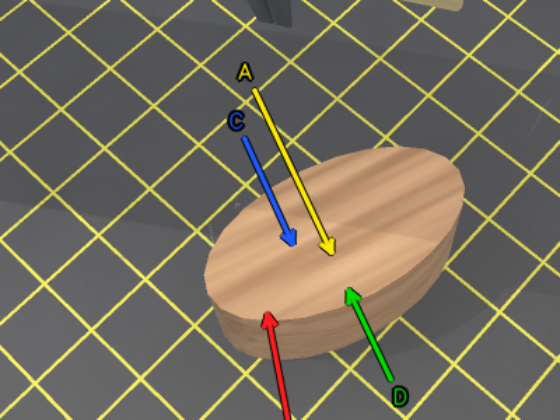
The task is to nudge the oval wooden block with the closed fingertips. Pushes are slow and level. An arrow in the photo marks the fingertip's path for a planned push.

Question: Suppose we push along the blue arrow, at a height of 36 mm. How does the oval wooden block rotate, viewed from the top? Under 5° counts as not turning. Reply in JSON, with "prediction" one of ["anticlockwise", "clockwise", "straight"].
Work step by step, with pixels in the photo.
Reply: The push goes from (244, 138) to (292, 243).
In the photo, it goes mostly down.
The center of mass is at (337, 255). Projected to the push's height, it's at (337, 236).
The push's line passes left of the center of mass.
Pushing down, left of the center of mass, turns it counterclockwise.
Answer: {"prediction": "anticlockwise"}
